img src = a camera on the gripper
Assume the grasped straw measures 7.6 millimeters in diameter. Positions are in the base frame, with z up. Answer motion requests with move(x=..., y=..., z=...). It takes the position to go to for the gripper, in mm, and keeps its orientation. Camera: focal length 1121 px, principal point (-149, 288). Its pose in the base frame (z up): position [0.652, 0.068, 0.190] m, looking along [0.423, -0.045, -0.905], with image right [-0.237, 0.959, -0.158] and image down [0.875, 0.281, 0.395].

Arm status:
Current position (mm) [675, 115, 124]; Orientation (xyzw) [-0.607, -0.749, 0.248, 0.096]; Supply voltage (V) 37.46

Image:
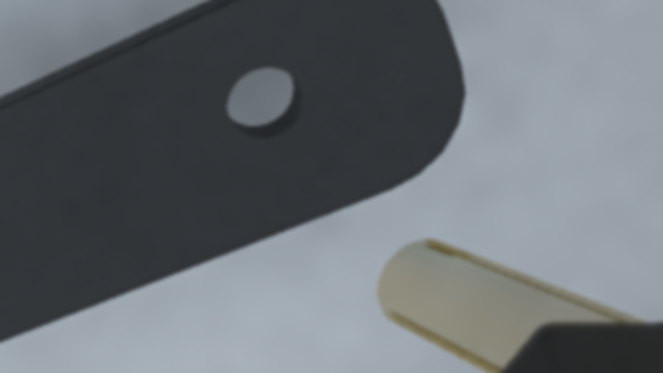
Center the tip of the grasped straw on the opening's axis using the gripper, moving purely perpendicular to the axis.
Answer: move(x=677, y=115, z=124)

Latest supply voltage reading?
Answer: 37.46 V
